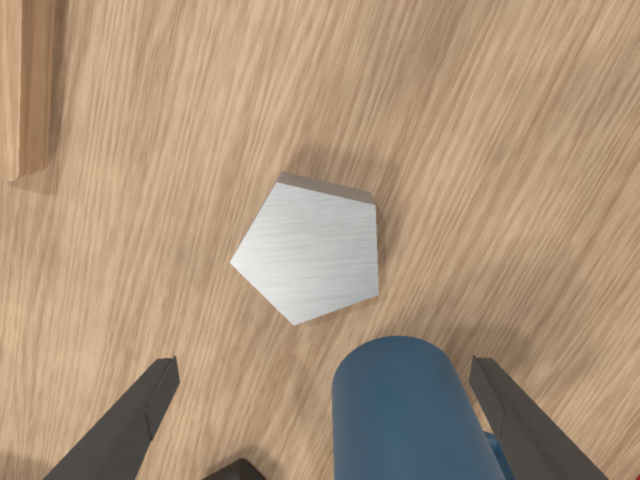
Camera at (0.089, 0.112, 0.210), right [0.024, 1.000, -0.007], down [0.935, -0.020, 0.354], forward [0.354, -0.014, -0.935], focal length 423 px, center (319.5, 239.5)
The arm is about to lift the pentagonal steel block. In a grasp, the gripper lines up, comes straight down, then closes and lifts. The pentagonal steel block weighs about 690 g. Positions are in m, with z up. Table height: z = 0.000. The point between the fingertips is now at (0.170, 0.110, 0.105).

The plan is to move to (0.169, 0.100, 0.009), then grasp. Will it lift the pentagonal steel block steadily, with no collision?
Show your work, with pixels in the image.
Open fingertips: (217, 248) and (389, 247)
Their height above the table: 0.009 m
Way in: clear.
The fingers overlap it by 0.015 m from their tips.
Width at the pads: 0.070 m
Once gripped, the pads press on it head-on.
Weight: about 690 g
Center of mass: (311, 247), 0.005 m horizontally from the middle of where it's gripped
The pads can hold that.
Answer: Yes

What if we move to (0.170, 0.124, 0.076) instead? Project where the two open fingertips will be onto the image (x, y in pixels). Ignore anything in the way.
(240, 318) and (482, 317)

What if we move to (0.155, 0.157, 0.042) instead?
(329, 243) and (536, 242)

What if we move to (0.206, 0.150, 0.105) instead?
(311, 456) and (579, 456)

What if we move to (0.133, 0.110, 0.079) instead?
(187, 224) and (456, 223)

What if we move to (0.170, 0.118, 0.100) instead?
(206, 359) and (489, 358)

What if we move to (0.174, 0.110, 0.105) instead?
(180, 379) and (469, 379)
